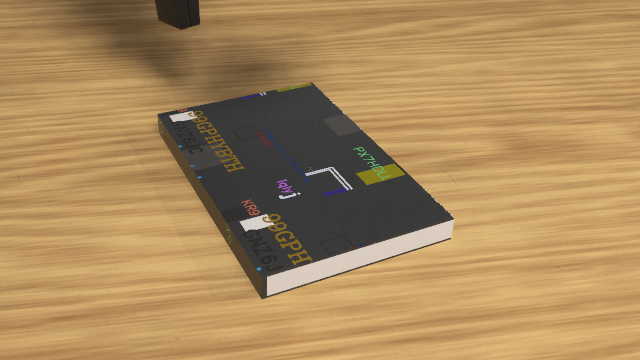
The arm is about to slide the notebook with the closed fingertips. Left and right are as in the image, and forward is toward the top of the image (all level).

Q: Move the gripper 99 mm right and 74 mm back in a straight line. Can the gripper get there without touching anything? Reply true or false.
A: true
